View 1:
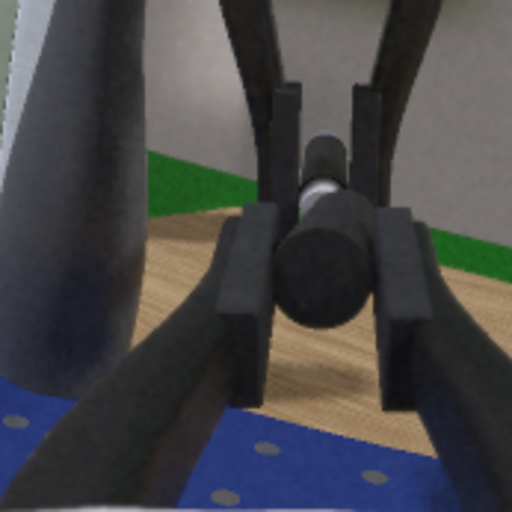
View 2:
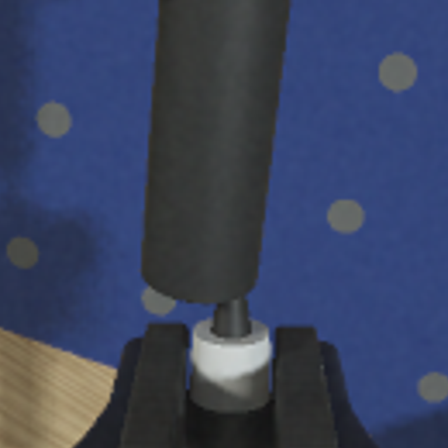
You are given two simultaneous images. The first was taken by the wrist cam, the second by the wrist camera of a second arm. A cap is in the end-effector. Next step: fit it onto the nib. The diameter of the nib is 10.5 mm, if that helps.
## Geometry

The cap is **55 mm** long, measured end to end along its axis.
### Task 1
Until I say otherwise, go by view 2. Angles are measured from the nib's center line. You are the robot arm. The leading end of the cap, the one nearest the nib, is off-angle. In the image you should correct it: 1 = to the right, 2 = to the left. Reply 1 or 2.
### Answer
1
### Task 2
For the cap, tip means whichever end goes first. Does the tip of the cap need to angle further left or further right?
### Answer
Further right
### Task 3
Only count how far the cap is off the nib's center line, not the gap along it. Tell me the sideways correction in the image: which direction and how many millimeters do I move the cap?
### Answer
Right, 4.1 mm
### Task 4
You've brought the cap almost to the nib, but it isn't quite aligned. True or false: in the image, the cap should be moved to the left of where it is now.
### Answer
False
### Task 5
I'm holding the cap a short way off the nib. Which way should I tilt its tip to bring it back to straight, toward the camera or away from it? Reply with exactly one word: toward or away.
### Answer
toward
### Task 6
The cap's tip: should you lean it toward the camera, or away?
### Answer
toward
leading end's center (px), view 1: [342, 224]
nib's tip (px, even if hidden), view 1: [322, 220]
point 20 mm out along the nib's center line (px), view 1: [321, 251]
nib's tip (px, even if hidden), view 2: [232, 287]
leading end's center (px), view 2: [198, 275]
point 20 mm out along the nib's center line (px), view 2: [236, 126]
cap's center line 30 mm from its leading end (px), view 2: [221, 36]
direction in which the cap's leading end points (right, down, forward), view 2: [-0.11, 0.92, 0.38]
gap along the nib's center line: 1.3 mm
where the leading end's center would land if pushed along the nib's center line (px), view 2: [198, 285]
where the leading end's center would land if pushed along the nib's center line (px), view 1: [342, 222]
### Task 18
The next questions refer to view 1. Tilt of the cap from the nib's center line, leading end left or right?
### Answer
right
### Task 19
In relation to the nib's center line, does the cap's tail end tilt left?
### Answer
yes
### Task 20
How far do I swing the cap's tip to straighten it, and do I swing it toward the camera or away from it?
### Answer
9°, toward the camera
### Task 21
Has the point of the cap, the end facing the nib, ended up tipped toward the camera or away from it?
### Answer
Away from it
